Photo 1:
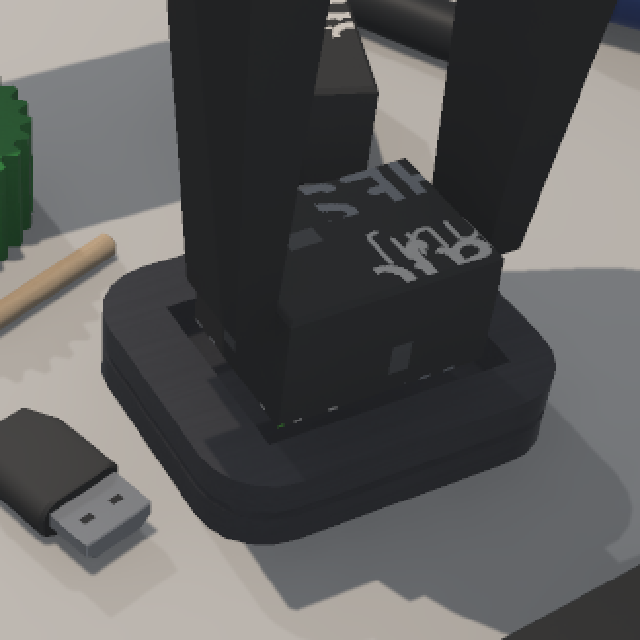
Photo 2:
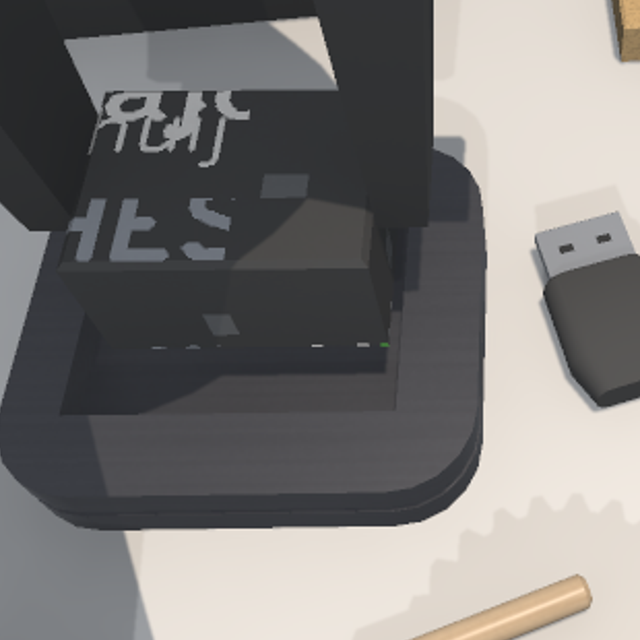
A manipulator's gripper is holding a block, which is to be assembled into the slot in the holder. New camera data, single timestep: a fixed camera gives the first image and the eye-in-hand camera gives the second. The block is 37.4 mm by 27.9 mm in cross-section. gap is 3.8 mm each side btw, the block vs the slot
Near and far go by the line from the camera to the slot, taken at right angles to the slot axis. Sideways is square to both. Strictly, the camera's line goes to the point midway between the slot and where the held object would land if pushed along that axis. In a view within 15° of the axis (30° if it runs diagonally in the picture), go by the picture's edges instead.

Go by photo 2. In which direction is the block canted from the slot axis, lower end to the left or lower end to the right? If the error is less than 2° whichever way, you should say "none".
none
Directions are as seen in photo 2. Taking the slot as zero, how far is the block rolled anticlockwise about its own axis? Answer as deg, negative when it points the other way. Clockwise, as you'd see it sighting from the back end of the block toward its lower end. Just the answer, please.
0
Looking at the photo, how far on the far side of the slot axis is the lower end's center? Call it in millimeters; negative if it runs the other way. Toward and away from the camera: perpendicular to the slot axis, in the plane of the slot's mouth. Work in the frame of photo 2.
2
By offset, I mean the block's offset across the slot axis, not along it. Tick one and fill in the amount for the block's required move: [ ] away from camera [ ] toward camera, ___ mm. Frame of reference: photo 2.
Toward camera, 2 mm
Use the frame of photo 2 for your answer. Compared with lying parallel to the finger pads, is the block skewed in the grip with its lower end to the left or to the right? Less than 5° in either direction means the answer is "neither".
neither
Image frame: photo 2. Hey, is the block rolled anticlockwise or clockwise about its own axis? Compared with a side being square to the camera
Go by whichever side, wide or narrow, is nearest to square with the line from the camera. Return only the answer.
clockwise
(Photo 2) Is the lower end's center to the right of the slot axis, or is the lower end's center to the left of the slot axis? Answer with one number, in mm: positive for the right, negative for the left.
4
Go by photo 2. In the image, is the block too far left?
No
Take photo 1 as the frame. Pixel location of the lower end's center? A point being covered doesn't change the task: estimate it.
(335, 342)
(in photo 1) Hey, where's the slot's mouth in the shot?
(335, 333)
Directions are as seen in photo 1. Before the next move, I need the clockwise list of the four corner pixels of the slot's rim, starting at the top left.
(166, 307), (393, 235), (511, 361), (269, 444)
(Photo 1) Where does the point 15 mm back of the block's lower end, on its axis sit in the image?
(345, 272)
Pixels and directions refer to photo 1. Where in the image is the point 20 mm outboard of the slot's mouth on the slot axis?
(349, 241)
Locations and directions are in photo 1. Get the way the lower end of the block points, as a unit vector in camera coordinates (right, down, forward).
[0.03, 0.70, 0.71]
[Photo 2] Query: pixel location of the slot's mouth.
(246, 296)
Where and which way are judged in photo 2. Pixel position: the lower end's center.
(265, 261)
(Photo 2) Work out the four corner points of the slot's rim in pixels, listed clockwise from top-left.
(114, 195), (411, 192), (395, 410), (58, 415)
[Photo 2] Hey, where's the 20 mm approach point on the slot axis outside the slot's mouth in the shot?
(211, 221)
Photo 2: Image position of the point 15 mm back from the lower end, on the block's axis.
(242, 204)
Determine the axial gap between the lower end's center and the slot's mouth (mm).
3
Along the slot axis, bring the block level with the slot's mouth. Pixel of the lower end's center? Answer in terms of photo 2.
(269, 271)
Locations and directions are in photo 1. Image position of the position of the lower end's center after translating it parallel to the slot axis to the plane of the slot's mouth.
(333, 354)
